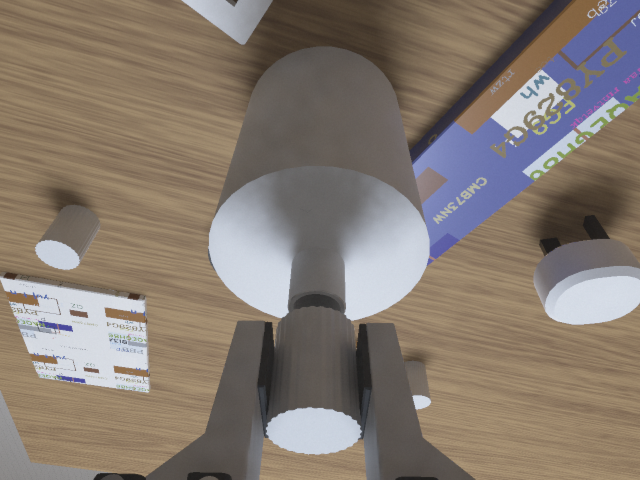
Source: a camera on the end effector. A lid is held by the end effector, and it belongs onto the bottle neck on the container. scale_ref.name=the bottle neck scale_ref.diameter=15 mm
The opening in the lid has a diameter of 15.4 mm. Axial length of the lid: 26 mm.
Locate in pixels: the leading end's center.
(315, 332)
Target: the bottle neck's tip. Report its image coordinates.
(316, 309)
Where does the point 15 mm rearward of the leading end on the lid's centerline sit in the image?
(314, 386)
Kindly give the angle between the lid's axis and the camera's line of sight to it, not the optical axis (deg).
52
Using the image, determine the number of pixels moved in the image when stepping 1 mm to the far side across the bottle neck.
2.4
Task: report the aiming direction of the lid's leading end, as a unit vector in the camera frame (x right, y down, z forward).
[0.01, -0.64, 0.76]
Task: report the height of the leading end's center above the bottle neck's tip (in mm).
6.1
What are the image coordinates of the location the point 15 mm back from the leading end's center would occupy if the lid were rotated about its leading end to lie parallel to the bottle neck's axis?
(313, 388)
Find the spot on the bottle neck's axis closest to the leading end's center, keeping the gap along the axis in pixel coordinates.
(315, 329)
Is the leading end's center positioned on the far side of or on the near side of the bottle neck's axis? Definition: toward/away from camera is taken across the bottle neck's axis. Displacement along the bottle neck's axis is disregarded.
Far side
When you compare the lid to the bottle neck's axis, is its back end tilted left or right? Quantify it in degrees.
1° right
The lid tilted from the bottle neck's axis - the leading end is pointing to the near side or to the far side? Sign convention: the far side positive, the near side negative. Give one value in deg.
3
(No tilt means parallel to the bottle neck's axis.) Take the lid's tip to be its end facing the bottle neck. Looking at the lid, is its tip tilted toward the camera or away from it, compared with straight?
away
